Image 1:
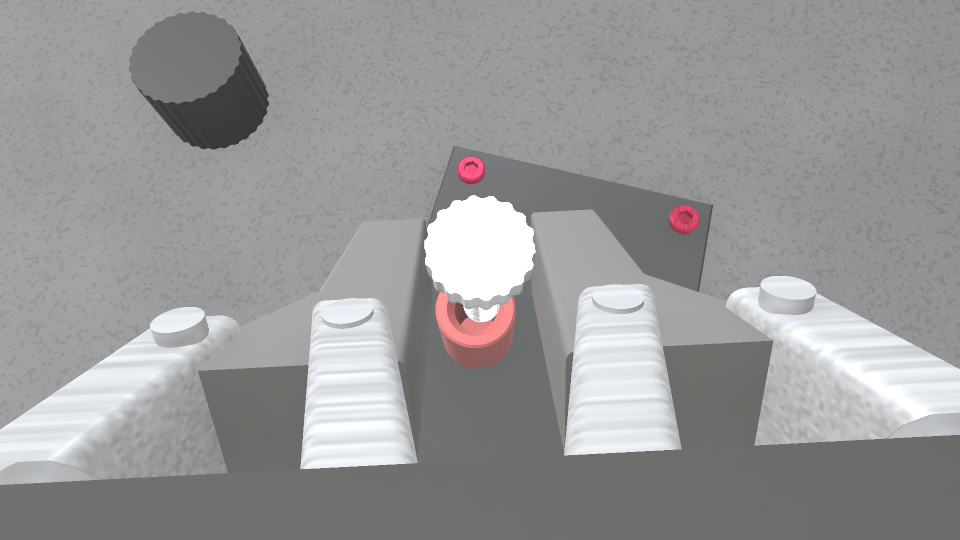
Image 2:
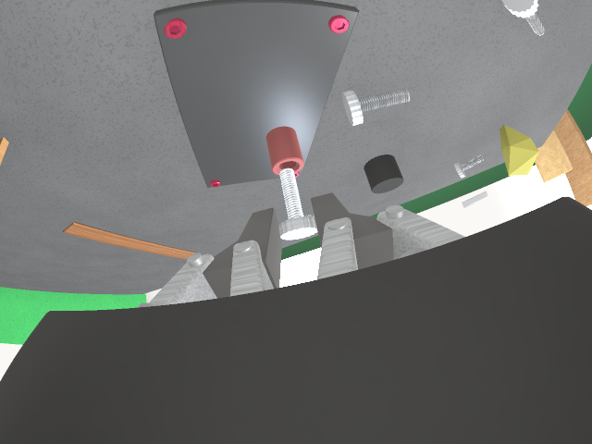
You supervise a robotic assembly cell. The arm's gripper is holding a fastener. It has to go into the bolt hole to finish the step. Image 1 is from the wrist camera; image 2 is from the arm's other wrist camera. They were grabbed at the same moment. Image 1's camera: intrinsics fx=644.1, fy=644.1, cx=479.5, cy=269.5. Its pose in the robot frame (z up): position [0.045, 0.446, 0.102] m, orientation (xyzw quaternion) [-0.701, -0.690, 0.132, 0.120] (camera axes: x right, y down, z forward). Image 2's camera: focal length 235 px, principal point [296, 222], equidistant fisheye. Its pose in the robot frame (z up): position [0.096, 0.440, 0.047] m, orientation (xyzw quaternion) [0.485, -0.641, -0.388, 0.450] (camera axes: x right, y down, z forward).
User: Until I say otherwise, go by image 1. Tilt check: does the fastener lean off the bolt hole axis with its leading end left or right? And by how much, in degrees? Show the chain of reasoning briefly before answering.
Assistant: Leading end at [481, 305]
20 mm back along its center line: [480, 264]
If it were straight, that would be at [478, 261]
The difference has a component of 1.1 px right
At about 7.35 px/mm, that's 1.1 / 7.35 = 0.1 mm
Its rear end leans asin(0.1 / 20) = 0° that way
=> 0°

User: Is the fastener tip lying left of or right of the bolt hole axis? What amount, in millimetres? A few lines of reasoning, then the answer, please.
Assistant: Leading end at [481, 305], bolt hole at [475, 308]
Gap along the axis ≈ 1.7 mm
Pushed straight in, it lands at [481, 308]
Its miss has a component of 6.2 px right
Scale that way ≈ 5.96 px/mm
Offset = 6.2 / 5.96 = 1.0 mm
=> 1.0 mm right

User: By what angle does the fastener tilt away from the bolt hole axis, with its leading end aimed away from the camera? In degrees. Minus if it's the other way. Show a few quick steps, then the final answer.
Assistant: Leading end at [481, 305]
20 mm back along its center line: [480, 264]
If it were straight, that would be at [478, 261]
The difference has a component of 2.6 px toward the camera
At about 6.85 px/mm, that's 2.6 / 6.85 = 0.4 mm
Its rear end leans asin(0.4 / 20) = 1° that way, so its leading end points away from the camera
=> +1
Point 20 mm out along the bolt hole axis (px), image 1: [471, 265]
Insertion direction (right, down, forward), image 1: [0.02, 0.35, 0.94]
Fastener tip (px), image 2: [286, 171]
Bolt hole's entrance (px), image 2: [288, 167]
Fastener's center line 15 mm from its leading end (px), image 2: [293, 205]
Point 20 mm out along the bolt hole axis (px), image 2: [298, 212]
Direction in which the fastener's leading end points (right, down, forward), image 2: [-0.19, -0.93, 0.31]
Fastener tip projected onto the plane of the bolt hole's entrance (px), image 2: [285, 168]
